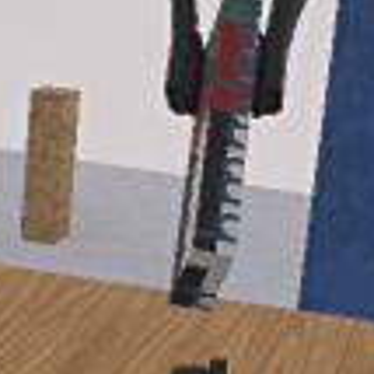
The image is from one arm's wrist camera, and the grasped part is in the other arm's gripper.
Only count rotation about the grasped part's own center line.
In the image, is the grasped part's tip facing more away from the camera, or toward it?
toward
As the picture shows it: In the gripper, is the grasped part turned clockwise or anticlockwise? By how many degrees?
clockwise, 21°
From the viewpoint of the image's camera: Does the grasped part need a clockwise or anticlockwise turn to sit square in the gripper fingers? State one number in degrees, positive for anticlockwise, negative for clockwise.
21
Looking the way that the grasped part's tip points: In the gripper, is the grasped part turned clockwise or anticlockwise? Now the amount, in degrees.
anticlockwise, 21°
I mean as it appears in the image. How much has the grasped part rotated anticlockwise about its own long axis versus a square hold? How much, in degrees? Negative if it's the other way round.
-21
